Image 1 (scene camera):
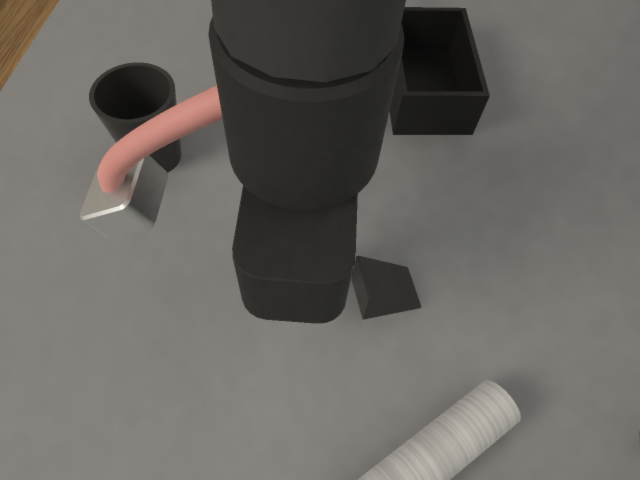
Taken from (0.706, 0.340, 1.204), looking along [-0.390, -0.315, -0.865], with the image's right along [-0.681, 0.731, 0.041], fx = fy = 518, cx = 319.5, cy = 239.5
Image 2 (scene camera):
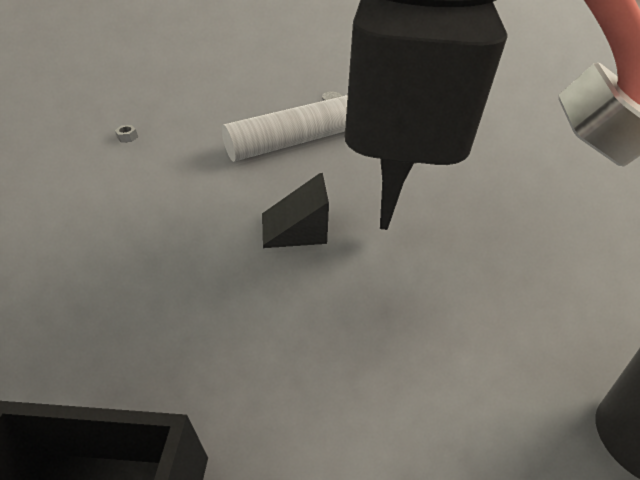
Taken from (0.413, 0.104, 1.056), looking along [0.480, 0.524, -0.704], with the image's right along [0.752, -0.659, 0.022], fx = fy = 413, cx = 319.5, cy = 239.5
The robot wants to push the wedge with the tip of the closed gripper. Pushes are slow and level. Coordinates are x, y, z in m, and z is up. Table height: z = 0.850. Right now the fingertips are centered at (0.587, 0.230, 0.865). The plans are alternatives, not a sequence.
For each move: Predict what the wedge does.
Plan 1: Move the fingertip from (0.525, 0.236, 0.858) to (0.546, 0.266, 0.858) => It slides along with almost no turn.
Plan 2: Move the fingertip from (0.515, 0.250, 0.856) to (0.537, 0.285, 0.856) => It slides, and turns clockwise by about 45° (seen from above).
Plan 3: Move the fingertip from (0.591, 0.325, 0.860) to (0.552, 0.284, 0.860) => It slides, and turns counterclockwise by about 15° (seen from above).
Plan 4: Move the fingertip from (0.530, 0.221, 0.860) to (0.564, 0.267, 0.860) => It slides, and turns counterclockwise by about 45° (seen from above).
